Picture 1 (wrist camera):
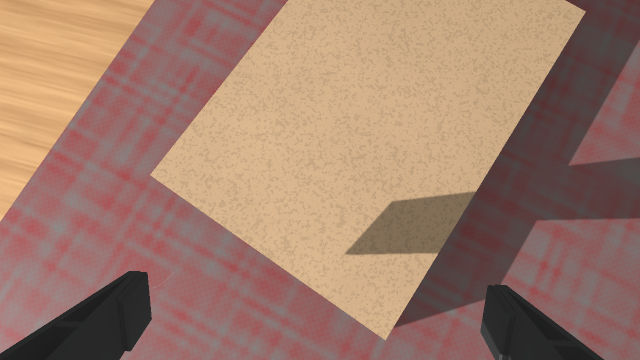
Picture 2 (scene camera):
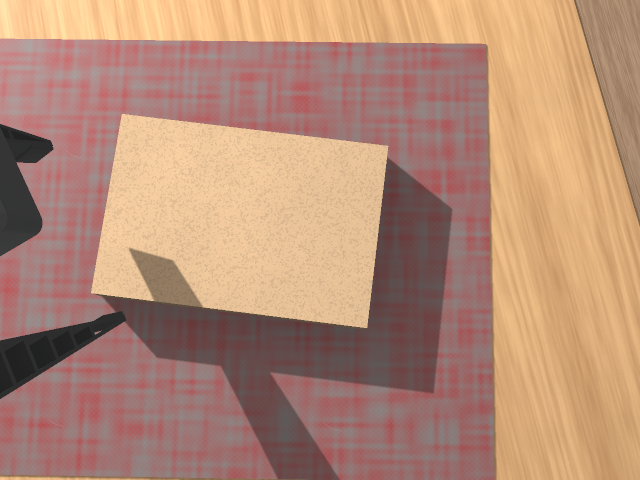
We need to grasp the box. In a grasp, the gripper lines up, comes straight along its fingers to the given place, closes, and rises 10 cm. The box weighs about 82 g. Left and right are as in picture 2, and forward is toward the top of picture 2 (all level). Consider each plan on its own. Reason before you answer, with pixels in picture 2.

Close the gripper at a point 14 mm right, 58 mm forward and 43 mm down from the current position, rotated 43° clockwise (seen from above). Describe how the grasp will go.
Open fingertips: (102, 223) and (158, 76)
Their height above the table: 10 mm
Way in: a finger hits the box at (104, 223).
Answer: A finger hits the box on the way in.

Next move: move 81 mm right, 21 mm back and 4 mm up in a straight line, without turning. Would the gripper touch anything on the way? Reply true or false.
Path of the gripper's tip: (78, 235) to (234, 274)
Height above the table: 53 mm to 57 mm
Nothing is in the way.
Answer: false
